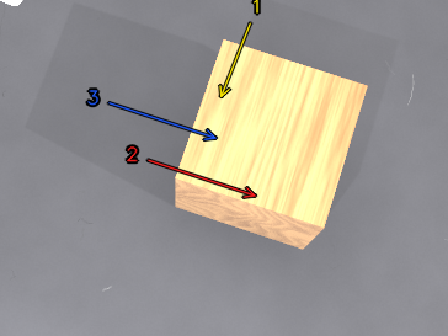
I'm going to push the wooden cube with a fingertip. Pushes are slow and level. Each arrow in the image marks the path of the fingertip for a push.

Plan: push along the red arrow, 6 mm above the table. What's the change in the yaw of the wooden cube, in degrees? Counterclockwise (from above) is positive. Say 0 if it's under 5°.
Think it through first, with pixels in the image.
The push goes from (148, 160) to (254, 195).
In the image, it goes mostly right.
The center of mass is at (265, 150). Projected to the push's height, it's at (260, 163).
The push's line passes below the center of mass.
Pushing right, below the center of mass, turns it counterclockwise.
Answer: 25
